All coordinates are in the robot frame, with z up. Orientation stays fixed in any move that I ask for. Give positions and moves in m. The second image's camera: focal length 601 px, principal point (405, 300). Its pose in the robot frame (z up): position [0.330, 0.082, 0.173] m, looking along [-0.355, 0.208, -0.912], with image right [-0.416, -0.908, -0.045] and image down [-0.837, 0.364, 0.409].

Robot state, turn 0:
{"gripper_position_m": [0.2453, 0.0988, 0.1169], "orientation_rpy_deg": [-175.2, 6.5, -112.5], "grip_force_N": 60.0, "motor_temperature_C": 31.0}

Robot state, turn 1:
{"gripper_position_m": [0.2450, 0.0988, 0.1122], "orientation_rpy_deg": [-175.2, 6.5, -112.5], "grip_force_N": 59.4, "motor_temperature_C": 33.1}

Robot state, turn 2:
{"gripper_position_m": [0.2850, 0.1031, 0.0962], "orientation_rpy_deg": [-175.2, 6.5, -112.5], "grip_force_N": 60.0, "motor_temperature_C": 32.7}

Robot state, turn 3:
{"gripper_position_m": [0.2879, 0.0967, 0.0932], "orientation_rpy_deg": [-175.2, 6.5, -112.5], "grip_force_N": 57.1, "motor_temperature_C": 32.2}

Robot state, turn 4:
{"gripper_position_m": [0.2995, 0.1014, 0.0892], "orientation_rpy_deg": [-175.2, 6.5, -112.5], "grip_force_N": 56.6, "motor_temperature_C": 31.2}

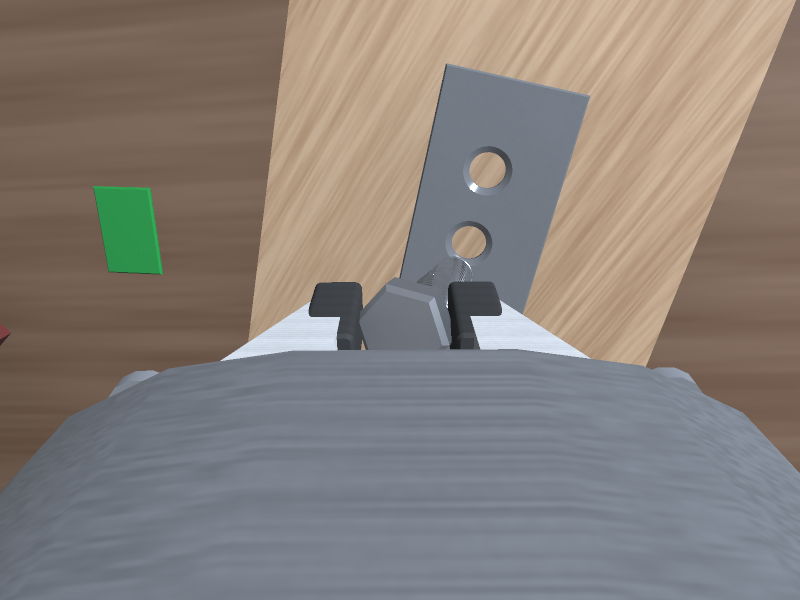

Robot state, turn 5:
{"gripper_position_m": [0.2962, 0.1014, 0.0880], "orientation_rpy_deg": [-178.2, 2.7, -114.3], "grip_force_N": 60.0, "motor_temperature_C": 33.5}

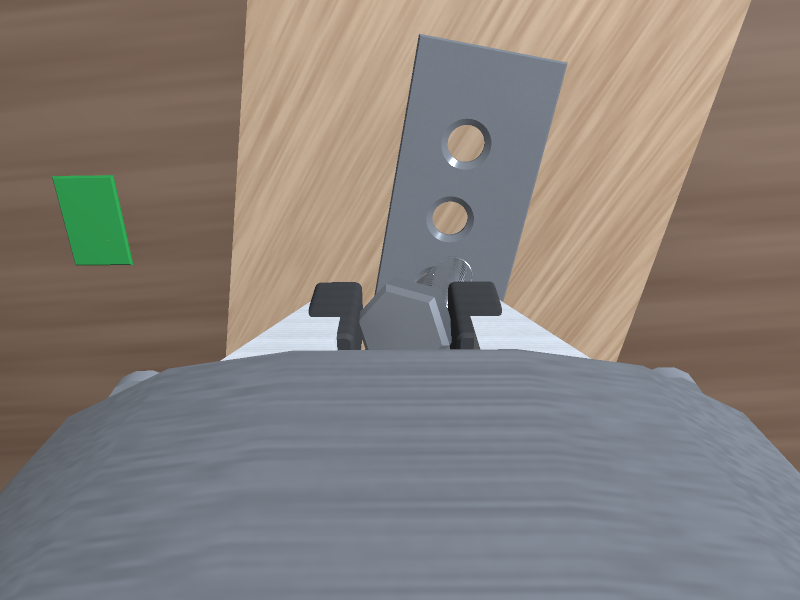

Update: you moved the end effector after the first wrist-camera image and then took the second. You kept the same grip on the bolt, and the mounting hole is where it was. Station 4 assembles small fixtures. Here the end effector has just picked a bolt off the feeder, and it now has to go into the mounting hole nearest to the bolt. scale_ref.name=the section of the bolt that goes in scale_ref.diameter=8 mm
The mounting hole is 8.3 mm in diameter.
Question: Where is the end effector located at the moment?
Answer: [0.2962, 0.1014, 0.0880]
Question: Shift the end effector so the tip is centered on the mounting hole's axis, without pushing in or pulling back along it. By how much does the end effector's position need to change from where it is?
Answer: [0.0039, -0.0014, 0.0000]
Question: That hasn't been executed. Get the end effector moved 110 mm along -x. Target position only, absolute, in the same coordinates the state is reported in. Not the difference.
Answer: [0.1862, 0.1014, 0.0880]
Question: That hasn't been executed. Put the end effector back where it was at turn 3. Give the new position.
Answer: [0.2879, 0.0967, 0.0932]
